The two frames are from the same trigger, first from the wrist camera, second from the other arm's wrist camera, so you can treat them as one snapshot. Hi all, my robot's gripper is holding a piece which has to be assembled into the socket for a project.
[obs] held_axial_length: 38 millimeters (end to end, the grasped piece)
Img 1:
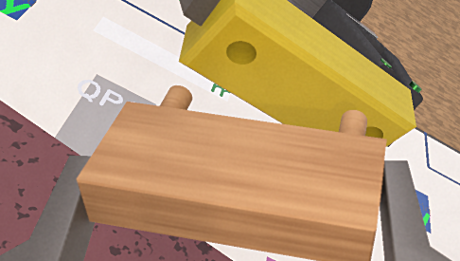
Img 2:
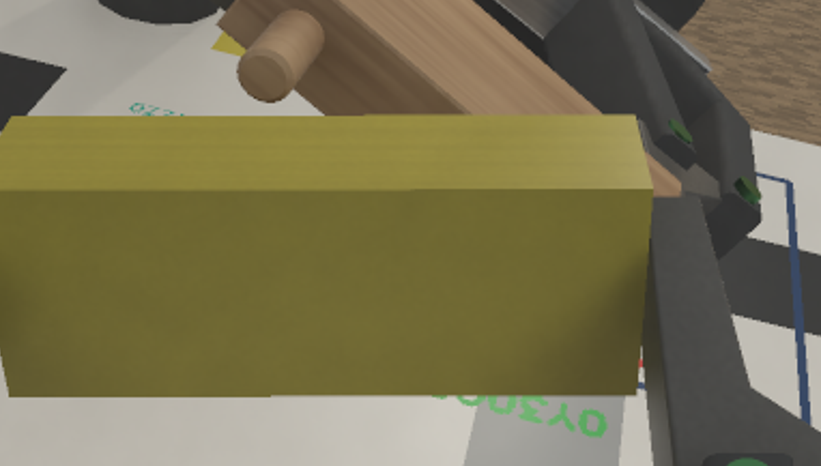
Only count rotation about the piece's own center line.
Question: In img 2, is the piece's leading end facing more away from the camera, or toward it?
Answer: toward
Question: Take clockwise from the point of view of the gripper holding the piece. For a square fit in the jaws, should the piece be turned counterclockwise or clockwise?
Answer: counterclockwise
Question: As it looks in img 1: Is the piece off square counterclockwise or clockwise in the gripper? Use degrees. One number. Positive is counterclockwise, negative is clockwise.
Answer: -2
